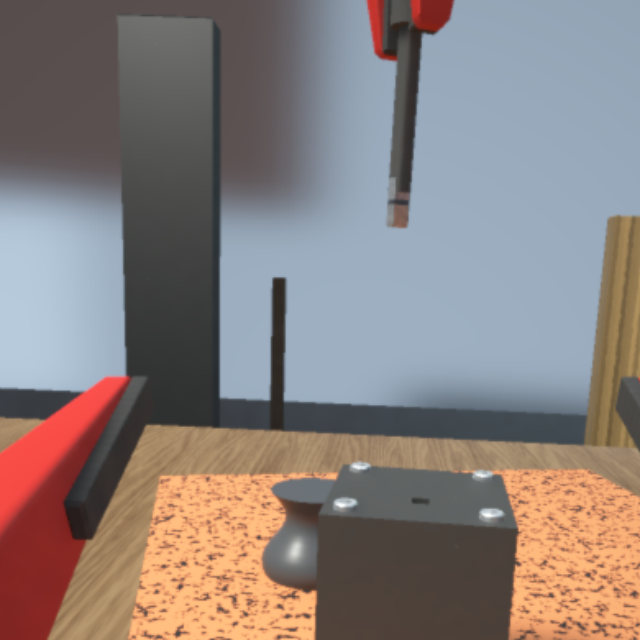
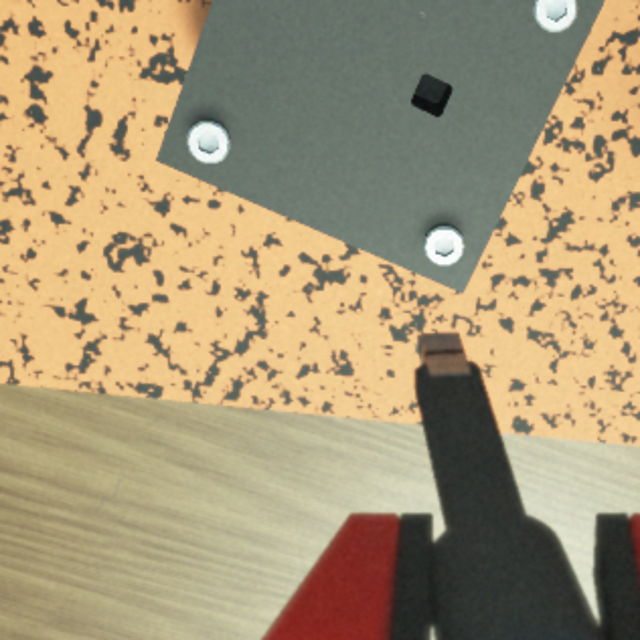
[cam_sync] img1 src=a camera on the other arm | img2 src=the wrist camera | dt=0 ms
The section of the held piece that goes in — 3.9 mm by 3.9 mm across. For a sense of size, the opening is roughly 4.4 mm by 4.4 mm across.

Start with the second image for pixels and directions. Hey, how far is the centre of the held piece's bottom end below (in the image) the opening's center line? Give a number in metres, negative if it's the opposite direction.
+0.0092
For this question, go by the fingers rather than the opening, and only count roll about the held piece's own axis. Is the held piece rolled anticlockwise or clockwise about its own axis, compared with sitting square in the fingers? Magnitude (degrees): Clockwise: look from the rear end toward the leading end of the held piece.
0°
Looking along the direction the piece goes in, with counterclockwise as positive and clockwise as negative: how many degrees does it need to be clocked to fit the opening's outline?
-25°
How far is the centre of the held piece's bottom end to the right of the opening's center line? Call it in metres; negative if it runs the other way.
-0.0014
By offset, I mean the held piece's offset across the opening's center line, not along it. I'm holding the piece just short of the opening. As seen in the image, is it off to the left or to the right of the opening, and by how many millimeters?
To the left, 1.4 mm
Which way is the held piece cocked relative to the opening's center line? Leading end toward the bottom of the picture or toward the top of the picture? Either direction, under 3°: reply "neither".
neither
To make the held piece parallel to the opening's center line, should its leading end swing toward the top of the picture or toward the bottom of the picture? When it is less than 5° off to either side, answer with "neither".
neither
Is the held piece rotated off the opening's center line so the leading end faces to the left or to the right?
left
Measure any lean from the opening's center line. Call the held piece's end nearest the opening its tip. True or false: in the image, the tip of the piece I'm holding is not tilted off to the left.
False
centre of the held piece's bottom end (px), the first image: (396, 227)
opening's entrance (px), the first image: (420, 501)
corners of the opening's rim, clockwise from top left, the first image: (412, 497), (430, 499), (429, 504), (411, 503)
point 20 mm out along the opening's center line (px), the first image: (425, 420)
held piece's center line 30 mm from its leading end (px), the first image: (407, 80)
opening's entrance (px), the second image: (431, 95)
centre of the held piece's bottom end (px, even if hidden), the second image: (439, 349)
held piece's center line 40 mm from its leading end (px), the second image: (495, 557)
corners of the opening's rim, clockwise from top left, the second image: (423, 71), (454, 86), (440, 118), (409, 104)
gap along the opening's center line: 0.0636 m
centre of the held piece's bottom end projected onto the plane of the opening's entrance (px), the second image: (422, 167)
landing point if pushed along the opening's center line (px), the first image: (383, 501)
